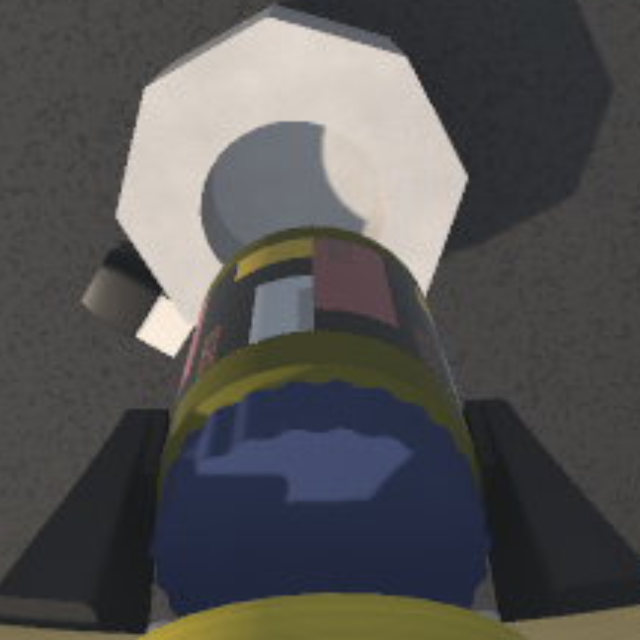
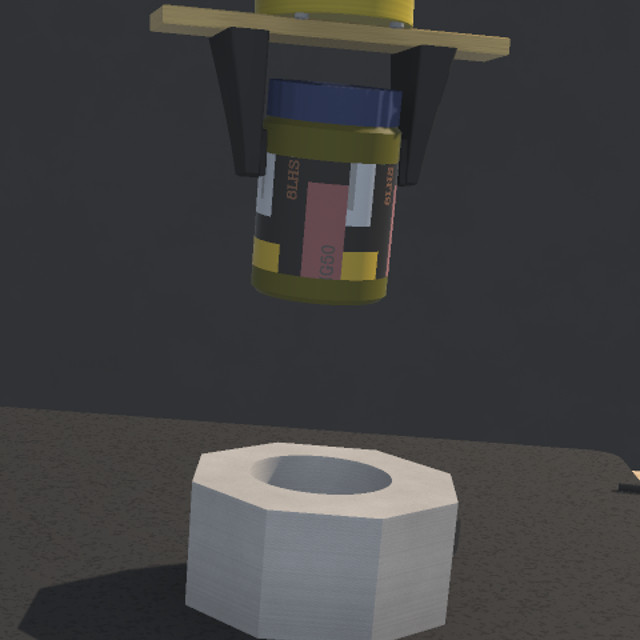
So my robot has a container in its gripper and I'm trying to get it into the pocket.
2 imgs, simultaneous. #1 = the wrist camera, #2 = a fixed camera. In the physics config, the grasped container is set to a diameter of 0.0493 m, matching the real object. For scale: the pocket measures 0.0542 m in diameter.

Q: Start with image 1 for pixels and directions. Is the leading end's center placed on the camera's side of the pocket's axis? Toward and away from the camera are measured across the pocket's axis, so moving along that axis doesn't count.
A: No

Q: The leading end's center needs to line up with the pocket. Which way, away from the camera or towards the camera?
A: Towards

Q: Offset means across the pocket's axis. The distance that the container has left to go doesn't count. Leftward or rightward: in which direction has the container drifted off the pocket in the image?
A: Rightward

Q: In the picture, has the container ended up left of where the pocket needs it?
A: No

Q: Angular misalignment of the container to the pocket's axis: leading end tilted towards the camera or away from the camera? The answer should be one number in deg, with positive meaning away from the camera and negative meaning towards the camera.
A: 0.8

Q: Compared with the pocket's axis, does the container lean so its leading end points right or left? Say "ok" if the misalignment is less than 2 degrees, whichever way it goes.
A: ok
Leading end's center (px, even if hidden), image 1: (314,331)
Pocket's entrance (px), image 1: (293,212)
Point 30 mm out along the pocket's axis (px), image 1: (291,250)
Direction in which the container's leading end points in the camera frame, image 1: [-0.03, -0.32, 0.95]
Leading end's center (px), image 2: (317,293)
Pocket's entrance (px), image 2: (320,474)
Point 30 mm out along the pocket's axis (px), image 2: (326,396)
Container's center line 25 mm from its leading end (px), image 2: (323,224)
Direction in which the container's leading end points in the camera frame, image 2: [-0.09, 0.95, 0.29]
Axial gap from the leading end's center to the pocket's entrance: 67.1 mm
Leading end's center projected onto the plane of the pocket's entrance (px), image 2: (303,471)
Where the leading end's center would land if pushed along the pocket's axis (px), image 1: (311,225)

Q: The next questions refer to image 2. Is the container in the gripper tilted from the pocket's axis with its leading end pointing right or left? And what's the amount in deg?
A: 0.4 degrees left

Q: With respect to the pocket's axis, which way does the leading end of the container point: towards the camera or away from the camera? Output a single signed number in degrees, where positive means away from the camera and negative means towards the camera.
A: 0.7
